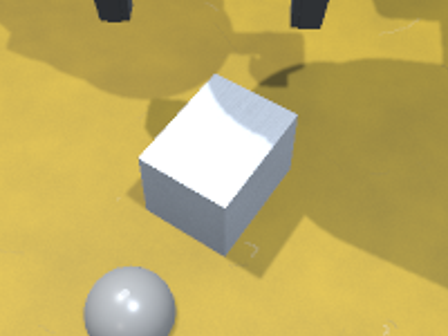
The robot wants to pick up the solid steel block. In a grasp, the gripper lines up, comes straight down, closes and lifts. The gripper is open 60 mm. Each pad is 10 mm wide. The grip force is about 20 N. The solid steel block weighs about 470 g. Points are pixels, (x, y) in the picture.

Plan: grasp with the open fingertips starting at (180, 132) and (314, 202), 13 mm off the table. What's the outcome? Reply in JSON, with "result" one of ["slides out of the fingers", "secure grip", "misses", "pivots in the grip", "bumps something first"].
{"result": "secure grip"}
